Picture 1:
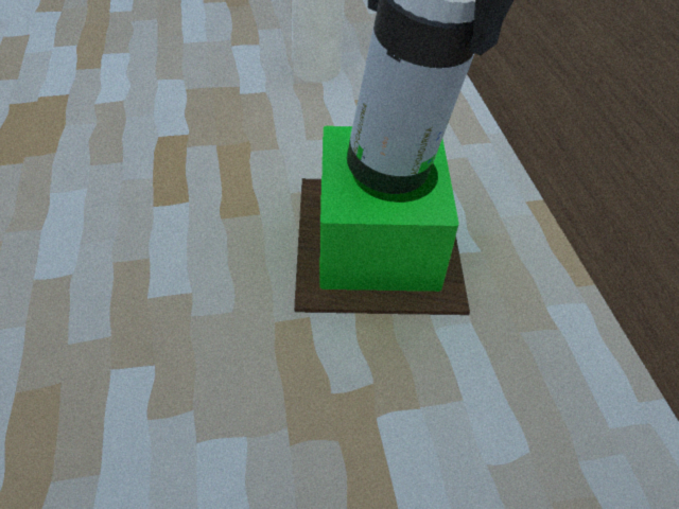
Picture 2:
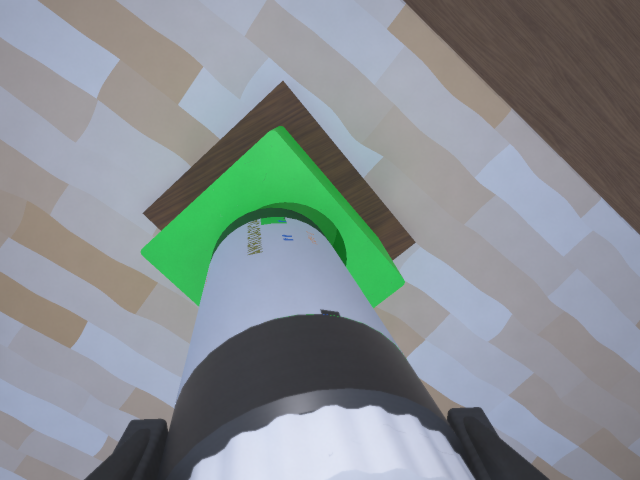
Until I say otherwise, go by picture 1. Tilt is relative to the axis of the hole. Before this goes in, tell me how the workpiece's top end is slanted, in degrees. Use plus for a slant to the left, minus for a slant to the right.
-7°
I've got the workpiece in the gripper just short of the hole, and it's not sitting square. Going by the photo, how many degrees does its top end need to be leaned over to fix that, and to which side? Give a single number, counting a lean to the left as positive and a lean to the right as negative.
7°
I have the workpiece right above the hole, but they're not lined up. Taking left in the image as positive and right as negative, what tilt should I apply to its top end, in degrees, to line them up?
7°
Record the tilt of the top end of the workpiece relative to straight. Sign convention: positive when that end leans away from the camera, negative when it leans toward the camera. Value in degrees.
-4°
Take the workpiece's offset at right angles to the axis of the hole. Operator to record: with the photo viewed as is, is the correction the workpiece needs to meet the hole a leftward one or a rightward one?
Rightward
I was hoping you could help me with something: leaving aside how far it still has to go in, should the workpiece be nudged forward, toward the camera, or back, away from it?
forward
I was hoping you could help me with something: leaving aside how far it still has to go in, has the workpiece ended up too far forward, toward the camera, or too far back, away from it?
back
